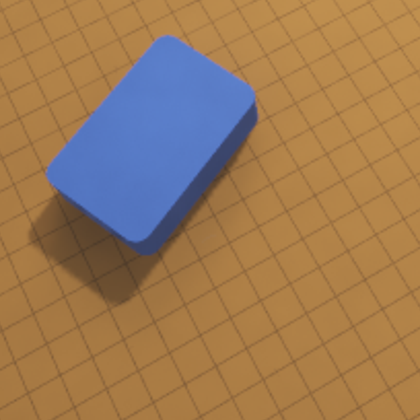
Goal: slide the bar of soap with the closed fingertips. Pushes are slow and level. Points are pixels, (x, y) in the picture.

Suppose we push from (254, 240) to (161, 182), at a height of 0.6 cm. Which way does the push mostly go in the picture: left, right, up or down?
left

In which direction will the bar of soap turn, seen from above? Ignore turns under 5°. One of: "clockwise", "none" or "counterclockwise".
clockwise
